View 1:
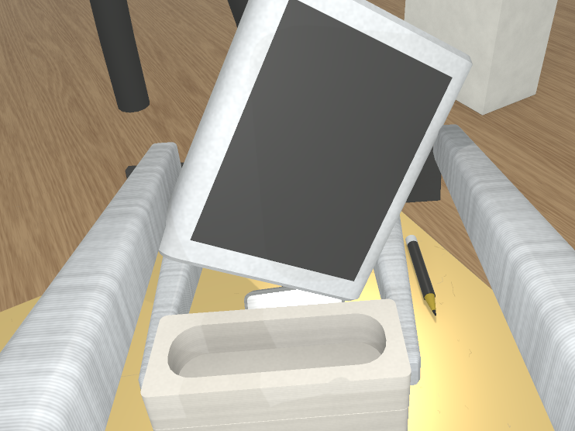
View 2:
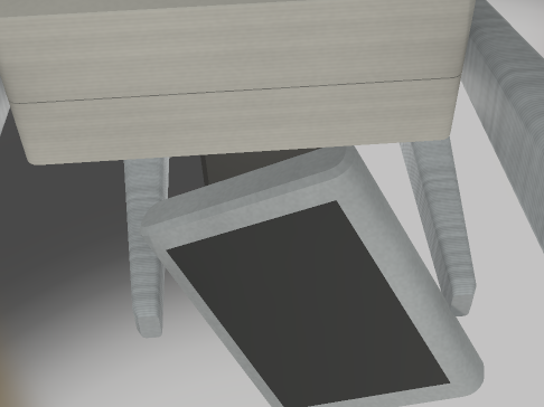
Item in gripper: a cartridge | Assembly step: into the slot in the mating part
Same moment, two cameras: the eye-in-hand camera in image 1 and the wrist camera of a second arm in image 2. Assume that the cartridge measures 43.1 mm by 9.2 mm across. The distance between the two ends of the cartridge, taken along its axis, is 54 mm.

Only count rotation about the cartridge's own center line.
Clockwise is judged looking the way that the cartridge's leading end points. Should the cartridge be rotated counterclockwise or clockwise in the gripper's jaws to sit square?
clockwise

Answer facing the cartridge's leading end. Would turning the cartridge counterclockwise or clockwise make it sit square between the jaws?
counterclockwise

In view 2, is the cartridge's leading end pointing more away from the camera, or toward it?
toward
